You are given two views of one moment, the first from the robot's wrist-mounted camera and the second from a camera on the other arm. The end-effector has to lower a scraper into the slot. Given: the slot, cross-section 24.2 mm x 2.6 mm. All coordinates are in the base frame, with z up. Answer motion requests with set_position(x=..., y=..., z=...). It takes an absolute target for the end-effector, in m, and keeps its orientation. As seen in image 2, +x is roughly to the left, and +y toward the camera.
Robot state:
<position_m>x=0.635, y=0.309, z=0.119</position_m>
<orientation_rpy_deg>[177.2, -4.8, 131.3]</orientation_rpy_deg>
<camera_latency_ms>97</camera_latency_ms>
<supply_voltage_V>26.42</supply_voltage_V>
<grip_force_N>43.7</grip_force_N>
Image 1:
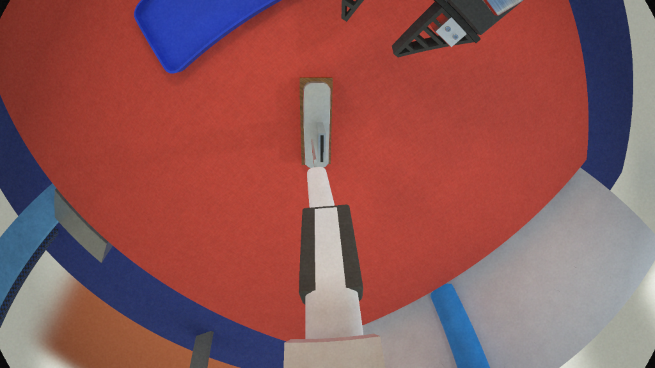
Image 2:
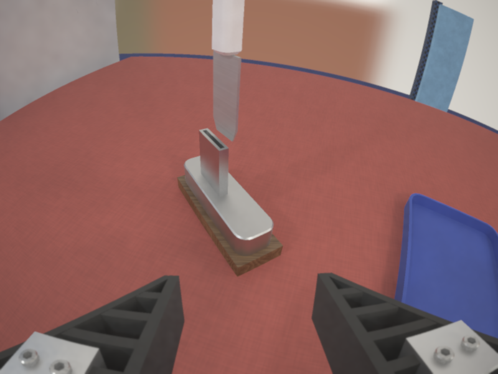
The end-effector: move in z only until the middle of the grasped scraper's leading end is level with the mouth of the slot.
set_position(x=0.635, y=0.309, z=0.119)
